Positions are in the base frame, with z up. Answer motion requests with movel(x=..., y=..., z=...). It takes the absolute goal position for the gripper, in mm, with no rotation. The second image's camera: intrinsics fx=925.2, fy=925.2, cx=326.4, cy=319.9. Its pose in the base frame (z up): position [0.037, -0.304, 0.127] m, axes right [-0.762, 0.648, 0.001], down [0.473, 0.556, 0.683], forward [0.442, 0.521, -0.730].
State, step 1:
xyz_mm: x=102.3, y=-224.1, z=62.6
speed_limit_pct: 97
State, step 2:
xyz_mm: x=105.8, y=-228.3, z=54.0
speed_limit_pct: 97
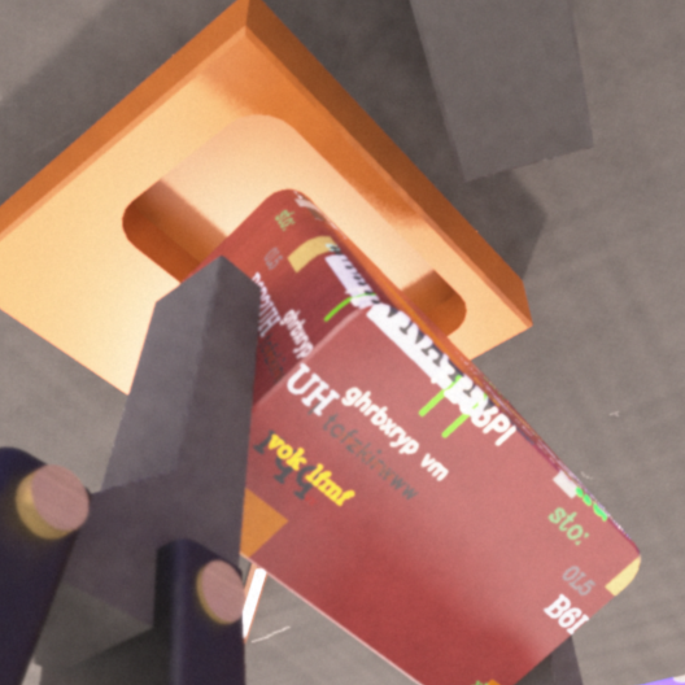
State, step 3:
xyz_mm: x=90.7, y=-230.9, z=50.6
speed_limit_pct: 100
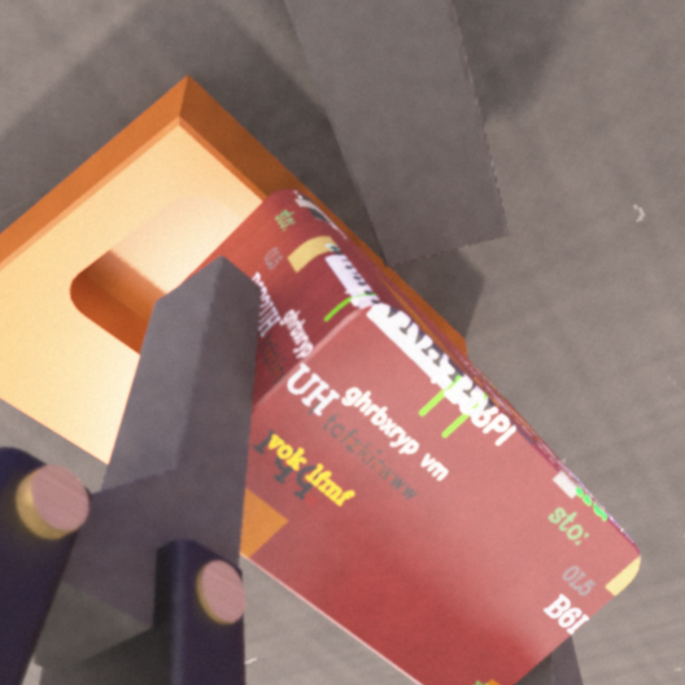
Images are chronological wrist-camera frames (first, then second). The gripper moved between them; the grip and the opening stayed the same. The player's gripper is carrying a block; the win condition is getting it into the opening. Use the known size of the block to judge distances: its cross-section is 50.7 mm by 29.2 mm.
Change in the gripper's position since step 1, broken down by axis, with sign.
x=-11.6, y=-6.8, z=-12.0

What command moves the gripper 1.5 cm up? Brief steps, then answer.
Now at x=90.7, y=-230.9, z=50.6
Move by x=0.0, y=0.0, z=15.0
x: 90.7 + 0.0 = 90.7
y: -230.9 + 0.0 = -230.9
z: 50.6 + 15.0 = 65.6
Answer: movel(x=90.7, y=-230.9, z=65.6)

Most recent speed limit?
100%
